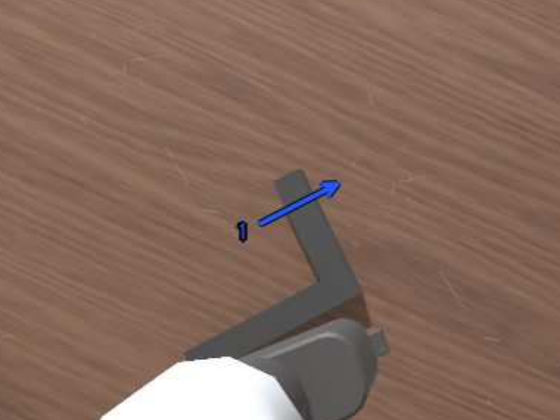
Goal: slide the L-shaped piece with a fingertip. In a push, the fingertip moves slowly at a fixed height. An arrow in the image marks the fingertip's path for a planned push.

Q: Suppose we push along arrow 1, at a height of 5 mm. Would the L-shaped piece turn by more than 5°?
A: Yes
